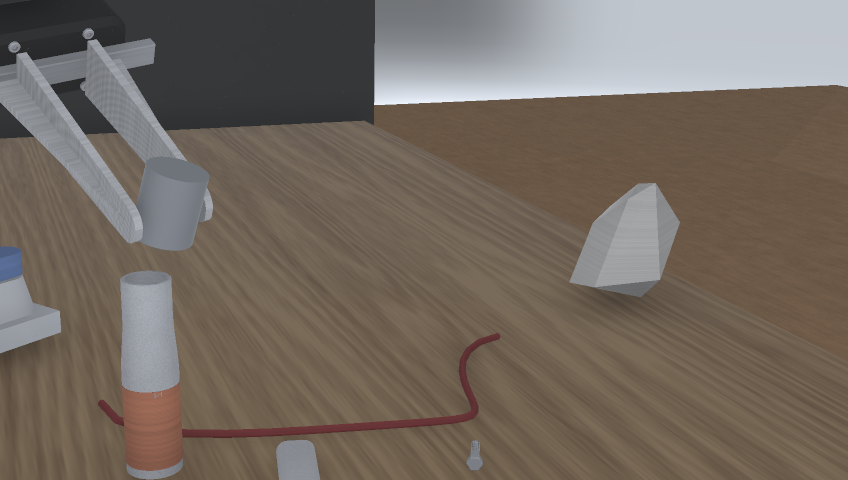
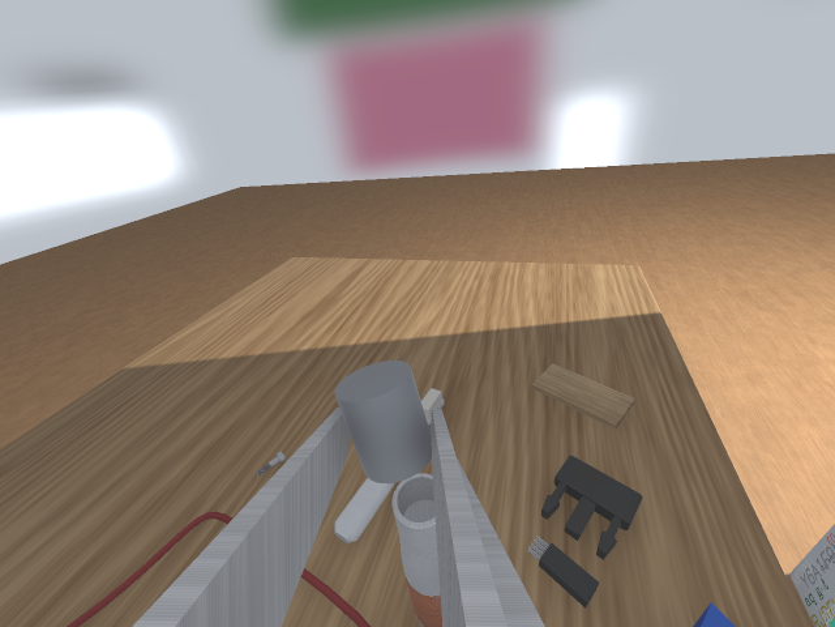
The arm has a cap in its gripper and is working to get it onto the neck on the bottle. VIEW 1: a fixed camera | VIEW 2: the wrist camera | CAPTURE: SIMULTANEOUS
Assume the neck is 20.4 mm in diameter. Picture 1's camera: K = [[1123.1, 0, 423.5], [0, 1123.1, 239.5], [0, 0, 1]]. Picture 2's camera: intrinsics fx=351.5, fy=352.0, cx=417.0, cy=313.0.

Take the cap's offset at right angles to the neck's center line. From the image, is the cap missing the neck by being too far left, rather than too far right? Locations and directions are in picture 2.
Yes

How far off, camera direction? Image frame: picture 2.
6 mm too far from the camera.

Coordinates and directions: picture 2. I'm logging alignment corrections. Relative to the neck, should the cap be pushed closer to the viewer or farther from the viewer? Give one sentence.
It should be pushed closer to the viewer.

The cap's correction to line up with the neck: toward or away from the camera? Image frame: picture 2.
Toward

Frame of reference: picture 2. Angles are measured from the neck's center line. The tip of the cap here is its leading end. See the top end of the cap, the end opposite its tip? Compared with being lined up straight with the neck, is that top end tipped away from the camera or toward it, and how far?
Away from the camera, 16 degrees.

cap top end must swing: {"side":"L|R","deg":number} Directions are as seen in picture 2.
{"side":"R","deg":6}
